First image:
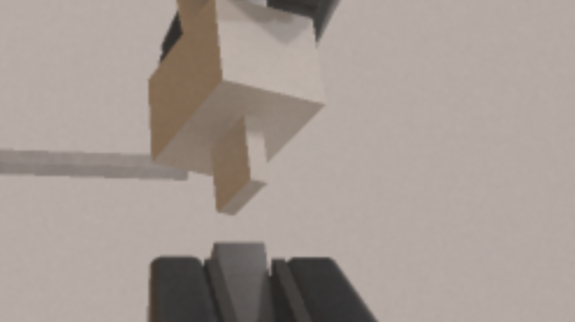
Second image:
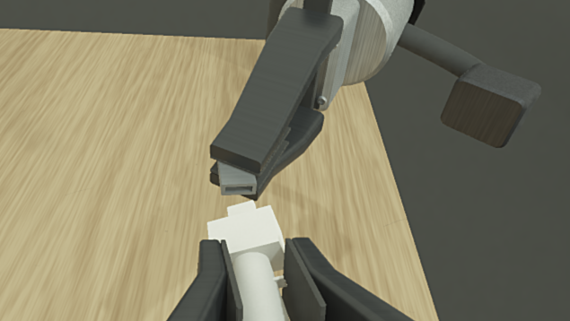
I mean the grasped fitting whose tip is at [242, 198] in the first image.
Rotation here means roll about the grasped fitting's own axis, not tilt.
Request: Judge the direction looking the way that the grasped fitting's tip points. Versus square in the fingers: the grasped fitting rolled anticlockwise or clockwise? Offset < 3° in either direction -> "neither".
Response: Anticlockwise
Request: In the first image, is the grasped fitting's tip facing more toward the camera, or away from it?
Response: Toward
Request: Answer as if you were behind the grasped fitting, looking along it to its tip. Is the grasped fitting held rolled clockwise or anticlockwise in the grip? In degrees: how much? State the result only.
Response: 22° anticlockwise
